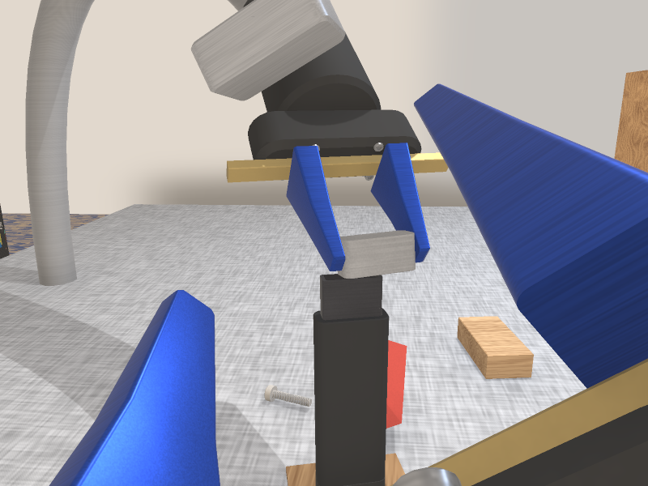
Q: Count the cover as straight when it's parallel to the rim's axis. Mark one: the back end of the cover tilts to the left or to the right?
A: left
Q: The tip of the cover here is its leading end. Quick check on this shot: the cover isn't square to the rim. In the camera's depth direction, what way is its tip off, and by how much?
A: Toward the camera, 6°
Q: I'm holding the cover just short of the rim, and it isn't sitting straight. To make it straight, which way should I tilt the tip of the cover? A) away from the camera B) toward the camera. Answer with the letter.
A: A
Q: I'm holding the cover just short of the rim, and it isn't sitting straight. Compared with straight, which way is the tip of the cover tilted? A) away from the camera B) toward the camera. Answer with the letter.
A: B
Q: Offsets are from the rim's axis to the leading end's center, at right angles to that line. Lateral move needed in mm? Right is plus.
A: -12.0 mm
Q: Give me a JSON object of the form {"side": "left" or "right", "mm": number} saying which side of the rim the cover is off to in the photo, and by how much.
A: {"side": "right", "mm": 12.0}
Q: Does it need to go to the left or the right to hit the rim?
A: left
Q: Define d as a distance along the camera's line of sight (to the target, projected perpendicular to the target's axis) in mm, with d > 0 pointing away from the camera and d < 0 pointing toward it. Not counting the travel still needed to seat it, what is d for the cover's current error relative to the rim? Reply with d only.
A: -12.7
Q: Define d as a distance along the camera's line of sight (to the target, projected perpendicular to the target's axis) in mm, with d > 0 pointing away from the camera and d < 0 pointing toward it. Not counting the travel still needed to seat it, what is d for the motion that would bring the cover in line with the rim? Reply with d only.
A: 12.7
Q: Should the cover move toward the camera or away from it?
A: away
